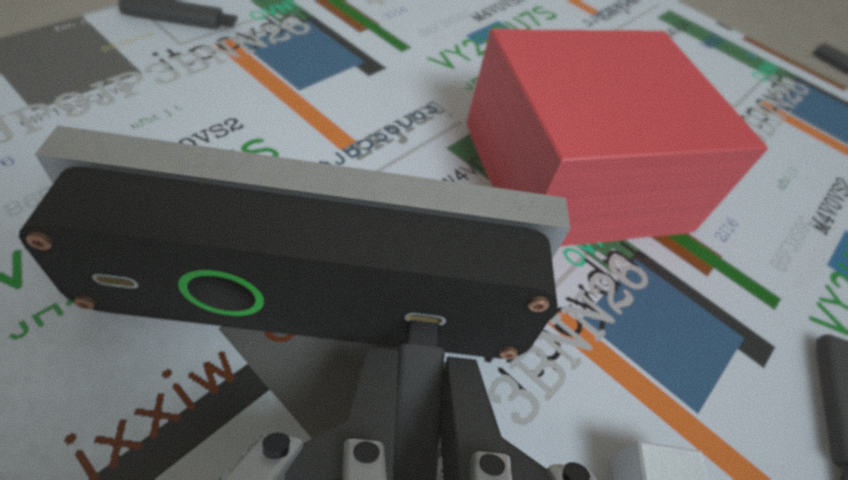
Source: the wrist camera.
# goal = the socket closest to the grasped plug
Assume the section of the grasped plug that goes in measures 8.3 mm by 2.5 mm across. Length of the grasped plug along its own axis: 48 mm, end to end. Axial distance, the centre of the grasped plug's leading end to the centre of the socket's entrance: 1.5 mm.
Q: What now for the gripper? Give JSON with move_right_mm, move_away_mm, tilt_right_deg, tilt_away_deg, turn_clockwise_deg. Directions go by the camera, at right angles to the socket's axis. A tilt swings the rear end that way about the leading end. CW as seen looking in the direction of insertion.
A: {"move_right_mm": 0.3, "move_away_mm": 0.7, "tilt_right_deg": 1, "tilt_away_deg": -8, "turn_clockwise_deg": 0}
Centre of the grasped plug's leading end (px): (424, 322)
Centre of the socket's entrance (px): (425, 319)
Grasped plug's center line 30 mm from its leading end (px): (412, 448)
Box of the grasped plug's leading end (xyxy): [407, 319, 440, 325]
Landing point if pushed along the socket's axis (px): (424, 317)
